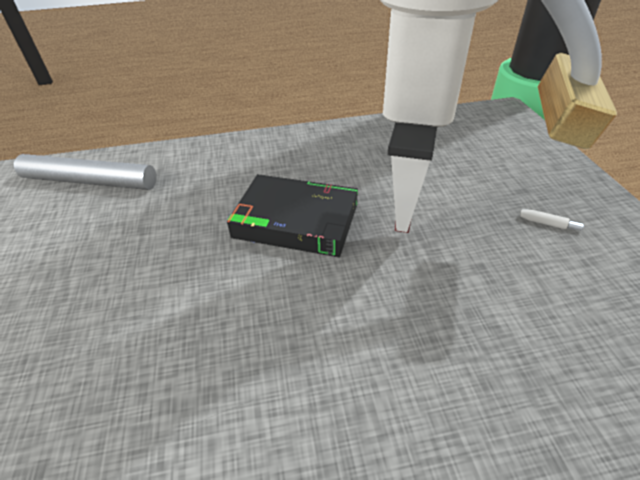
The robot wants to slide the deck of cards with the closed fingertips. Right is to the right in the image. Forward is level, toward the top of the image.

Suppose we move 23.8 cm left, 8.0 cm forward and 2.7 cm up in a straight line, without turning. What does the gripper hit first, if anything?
The deck of cards
